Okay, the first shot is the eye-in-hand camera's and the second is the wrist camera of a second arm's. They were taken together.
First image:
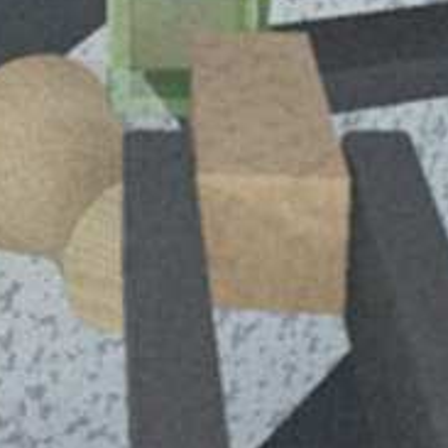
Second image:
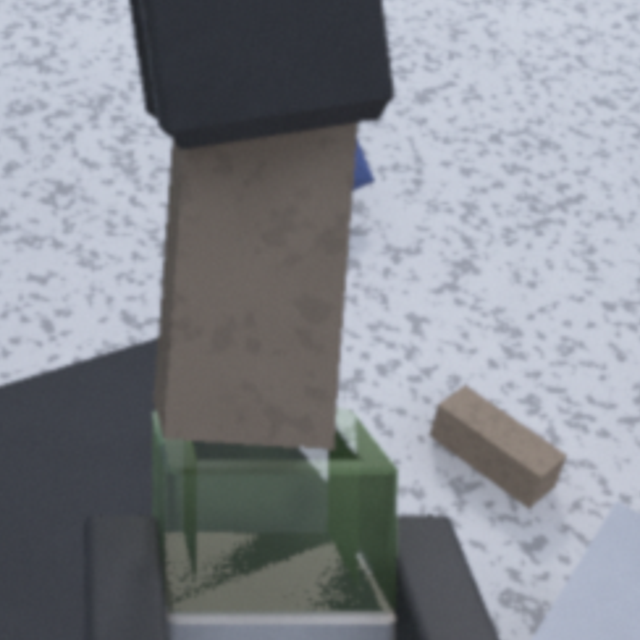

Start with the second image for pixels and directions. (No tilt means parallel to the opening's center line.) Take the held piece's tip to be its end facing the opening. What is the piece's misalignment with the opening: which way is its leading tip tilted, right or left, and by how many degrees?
Left, 3 degrees
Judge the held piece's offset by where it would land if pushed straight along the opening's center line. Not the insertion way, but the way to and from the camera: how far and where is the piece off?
7.7 mm too close to the camera
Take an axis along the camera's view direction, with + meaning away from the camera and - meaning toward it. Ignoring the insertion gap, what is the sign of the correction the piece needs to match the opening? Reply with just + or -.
+
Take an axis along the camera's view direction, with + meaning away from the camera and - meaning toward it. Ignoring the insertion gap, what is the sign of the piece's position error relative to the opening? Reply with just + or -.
-
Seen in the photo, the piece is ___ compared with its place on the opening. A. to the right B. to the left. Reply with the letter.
B
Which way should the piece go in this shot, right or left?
It should go right.
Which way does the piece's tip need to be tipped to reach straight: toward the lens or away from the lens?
Away from the lens, by 3°.
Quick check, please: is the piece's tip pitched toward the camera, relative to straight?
Yes
